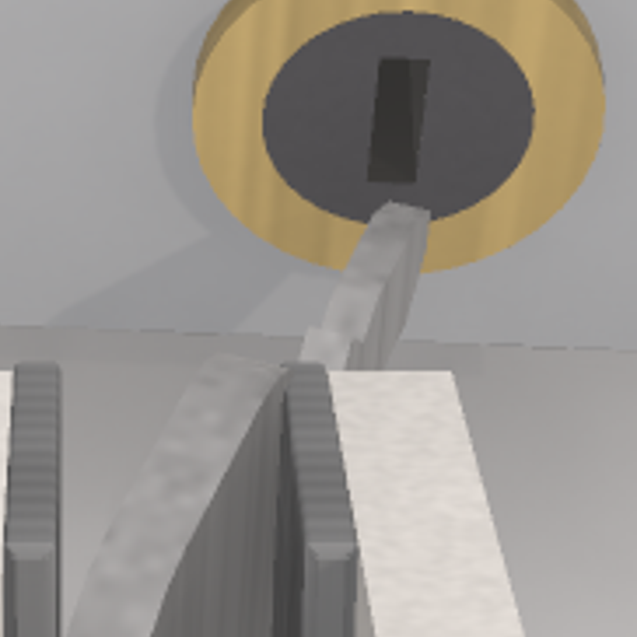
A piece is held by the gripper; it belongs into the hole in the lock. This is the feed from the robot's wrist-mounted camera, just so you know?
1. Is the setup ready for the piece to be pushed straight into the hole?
No. Tilt the piece's tail end 17.1° right and 7.8° away from the camera, pivoting on its tip. Move the piece 3.7 mm towards the camera. Then slide it straight in.
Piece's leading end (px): (407, 224)
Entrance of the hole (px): (397, 121)
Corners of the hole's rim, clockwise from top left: (379, 56), (430, 58), (415, 183), (366, 181)
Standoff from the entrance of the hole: 3.6 mm
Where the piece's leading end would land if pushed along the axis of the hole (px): (405, 178)
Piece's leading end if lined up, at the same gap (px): (399, 168)
